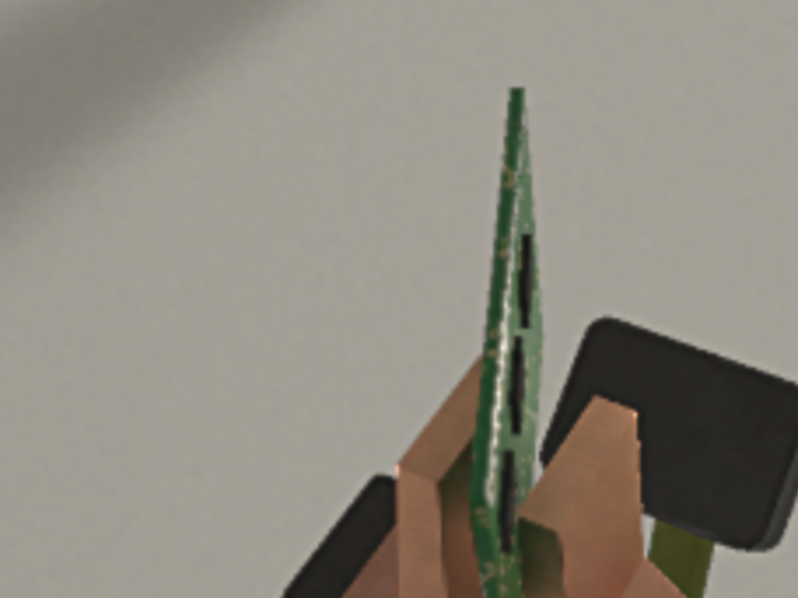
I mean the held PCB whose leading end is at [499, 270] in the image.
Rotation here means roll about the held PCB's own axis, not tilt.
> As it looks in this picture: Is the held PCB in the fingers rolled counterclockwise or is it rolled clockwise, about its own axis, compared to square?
counterclockwise
